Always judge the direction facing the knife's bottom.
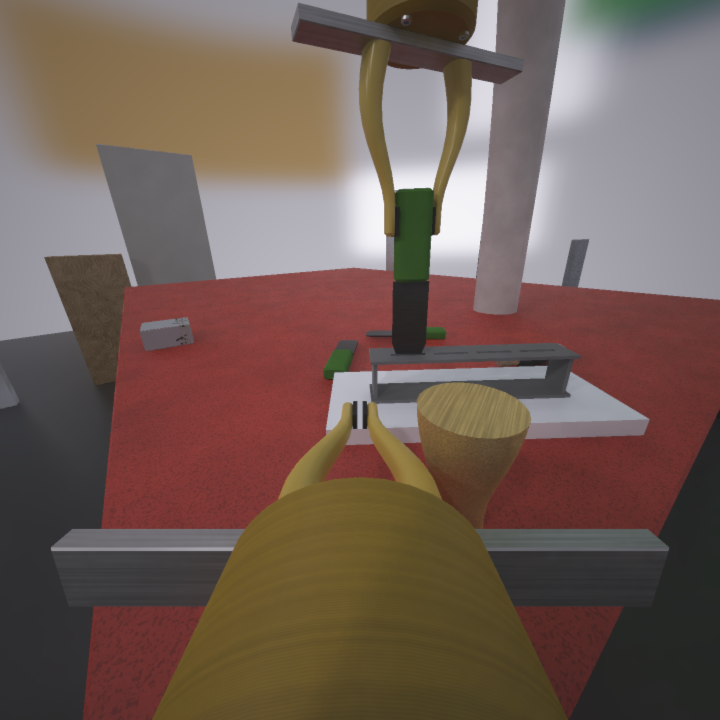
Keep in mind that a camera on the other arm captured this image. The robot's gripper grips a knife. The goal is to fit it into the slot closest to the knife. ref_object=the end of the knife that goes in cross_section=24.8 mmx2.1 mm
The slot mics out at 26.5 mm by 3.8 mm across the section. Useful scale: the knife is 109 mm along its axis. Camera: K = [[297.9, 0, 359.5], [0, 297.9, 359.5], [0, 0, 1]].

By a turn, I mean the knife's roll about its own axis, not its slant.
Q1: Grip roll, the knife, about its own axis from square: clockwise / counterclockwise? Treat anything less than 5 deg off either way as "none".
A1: Counterclockwise

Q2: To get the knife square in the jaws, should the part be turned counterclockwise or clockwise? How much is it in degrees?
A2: 27 deg clockwise
